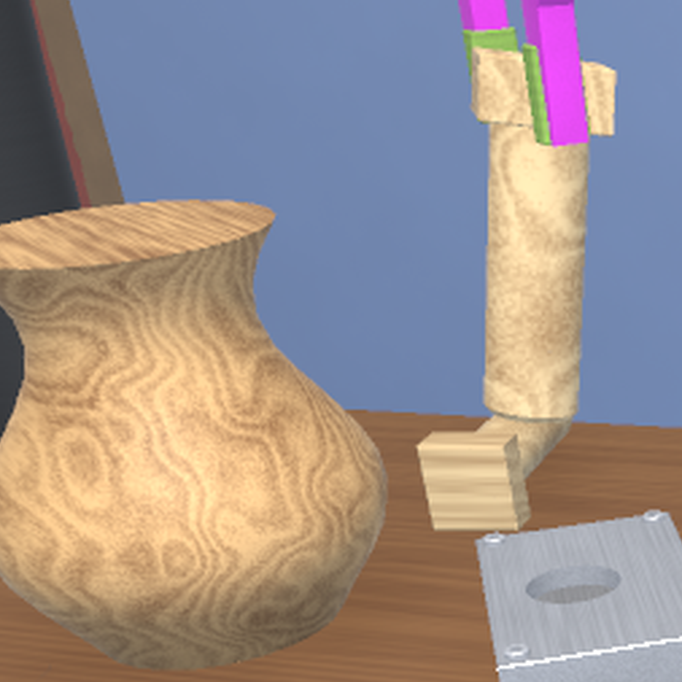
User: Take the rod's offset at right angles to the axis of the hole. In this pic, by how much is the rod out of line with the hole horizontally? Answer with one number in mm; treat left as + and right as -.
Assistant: +3.9 mm

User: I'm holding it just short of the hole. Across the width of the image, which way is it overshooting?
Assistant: To the left.

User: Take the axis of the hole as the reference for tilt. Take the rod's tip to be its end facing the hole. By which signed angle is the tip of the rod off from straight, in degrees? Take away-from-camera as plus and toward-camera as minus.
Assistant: -4°

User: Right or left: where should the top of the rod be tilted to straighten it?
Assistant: left

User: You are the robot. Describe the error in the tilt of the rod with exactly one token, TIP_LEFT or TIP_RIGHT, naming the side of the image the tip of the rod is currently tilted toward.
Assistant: TIP_LEFT

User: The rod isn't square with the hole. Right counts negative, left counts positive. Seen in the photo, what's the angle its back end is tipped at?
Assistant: -11°
